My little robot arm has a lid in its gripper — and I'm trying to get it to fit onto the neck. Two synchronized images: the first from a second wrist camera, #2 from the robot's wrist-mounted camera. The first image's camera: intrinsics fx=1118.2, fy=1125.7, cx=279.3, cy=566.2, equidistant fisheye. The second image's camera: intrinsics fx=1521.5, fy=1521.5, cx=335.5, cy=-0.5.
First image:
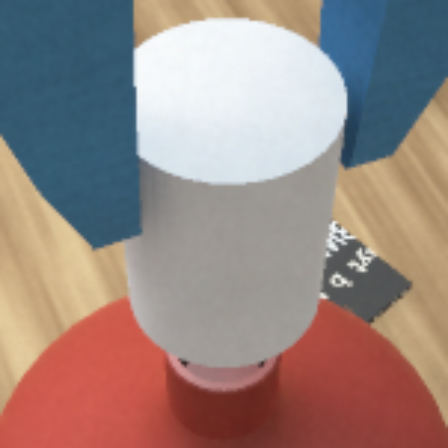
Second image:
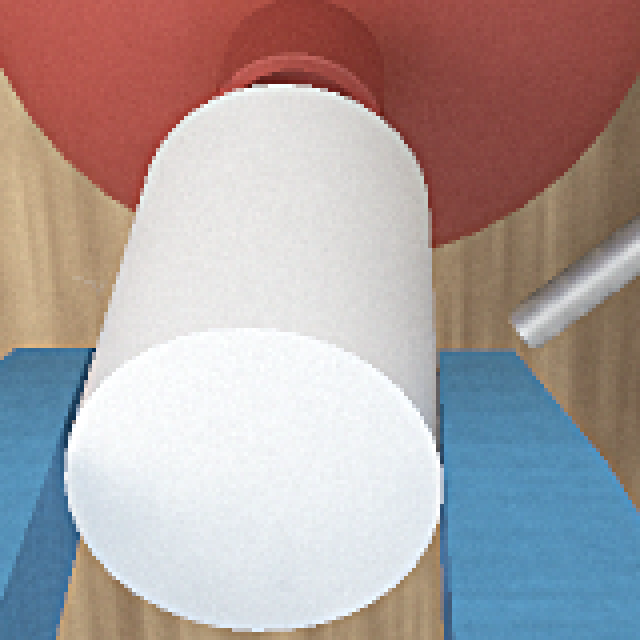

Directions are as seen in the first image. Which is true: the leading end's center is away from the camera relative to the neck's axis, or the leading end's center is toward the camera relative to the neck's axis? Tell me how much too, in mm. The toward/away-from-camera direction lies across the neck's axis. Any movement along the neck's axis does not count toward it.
0 mm
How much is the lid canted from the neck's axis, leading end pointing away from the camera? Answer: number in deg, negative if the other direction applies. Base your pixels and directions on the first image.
0
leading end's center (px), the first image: [224, 288]
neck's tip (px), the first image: [222, 340]
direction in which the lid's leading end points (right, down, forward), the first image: [-0.05, 0.36, 0.93]
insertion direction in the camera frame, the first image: [-0.05, 0.36, 0.93]
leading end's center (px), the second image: [286, 210]
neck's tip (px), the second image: [295, 135]
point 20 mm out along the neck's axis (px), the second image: [273, 311]
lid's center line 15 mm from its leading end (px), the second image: [268, 361]
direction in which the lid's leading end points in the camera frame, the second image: [0.03, -0.39, 0.92]
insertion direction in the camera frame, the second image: [0.03, -0.39, 0.92]
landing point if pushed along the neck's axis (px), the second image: [295, 138]
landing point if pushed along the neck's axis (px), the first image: [223, 342]
